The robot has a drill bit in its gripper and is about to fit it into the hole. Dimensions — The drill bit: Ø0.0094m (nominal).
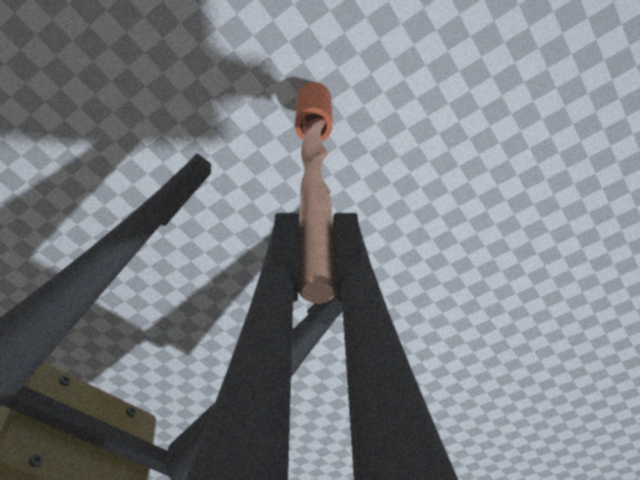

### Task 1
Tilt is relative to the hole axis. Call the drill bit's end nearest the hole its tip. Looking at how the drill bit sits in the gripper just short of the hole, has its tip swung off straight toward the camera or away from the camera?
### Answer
Its tip has swung 2° toward the camera.
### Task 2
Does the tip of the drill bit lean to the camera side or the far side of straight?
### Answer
It leans to the camera side, by 2°.
